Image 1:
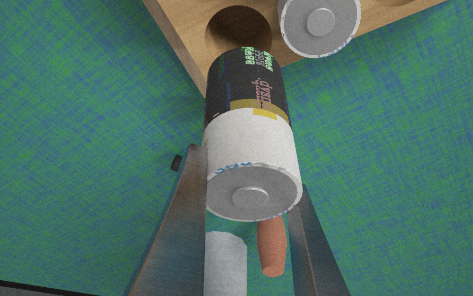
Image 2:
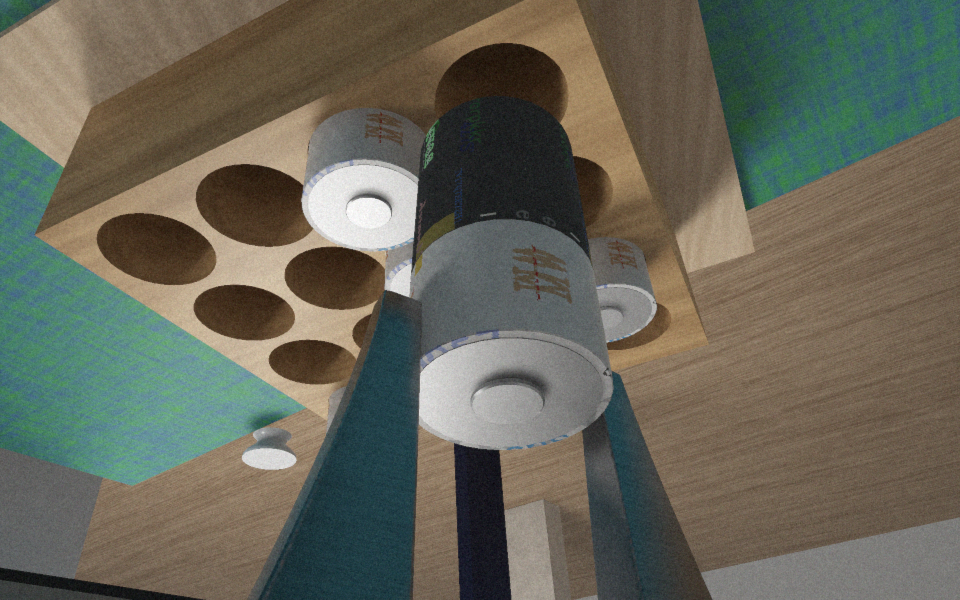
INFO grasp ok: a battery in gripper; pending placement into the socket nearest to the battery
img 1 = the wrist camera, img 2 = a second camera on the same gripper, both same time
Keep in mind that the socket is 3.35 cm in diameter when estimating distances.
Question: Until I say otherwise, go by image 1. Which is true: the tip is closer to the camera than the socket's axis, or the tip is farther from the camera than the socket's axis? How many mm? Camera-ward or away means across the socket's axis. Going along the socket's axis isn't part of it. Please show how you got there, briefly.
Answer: Image 1: tip at (244, 80), socket at (238, 40)
Image 2: tip at (496, 163), socket at (501, 103)
Let g be the gap along the axis, d the offset away from image 1's camera, and s the offset to the right in image 1
s ≈ 3.8 mm
In image 1 it looks 16.4 mm out along the axis: 0.4 g + 0.91 d - 0.03 s = 16.4
In image 2 it looks 12.2 mm out along the axis: 0.61 g - 0.78 d - 0.13 s = 12.2
Solving: g = 28.2 mm, d = 5.8 mm
Final answer: 5.8 mm farther
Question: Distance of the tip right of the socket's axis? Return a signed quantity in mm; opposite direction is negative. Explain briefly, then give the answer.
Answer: Tip at (244, 80), socket at (238, 40)
Gap along the axis ≈ 28.0 mm
Pushed straight in, it lands at (245, 51)
Its miss has a component of 7.6 px right
Scale that way ≈ 2.01 px/mm
Offset = 7.6 / 2.01 = 3.8 mm
Final answer: 3.8
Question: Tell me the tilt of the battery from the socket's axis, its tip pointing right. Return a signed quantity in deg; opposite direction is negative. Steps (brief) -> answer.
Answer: Tip at (244, 80)
50 mm back along its center line: (249, 168)
If it were straight, that would be at (242, 158)
The difference has a component of 7.4 px right
At about 3.0 px/mm, that's 7.4 / 3.0 = 2.5 mm
Its back end leans asin(2.5 / 50) = 3° that way, so its tip points left
Final answer: -3
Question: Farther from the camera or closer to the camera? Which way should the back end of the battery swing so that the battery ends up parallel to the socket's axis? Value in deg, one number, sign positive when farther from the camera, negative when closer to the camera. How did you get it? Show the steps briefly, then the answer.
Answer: Tip at (244, 80)
50 mm back along its center line: (249, 168)
If it were straight, that would be at (242, 158)
The difference has a component of 10.9 px farther from the camera
At about 2.15 px/mm, that's 10.9 / 2.15 = 5.1 mm
Its back end leans asin(5.1 / 50) = 6° that way, so its tip points closer to the camera
Final answer: -6
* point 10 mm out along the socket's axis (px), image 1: (237, 49)
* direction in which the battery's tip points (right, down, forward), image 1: [-0.01, -0.74, 0.67]
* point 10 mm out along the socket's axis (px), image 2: (505, 129)
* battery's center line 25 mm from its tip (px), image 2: (499, 241)
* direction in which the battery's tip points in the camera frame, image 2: [-0.01, -0.74, 0.67]
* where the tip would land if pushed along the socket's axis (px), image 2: (487, 83)
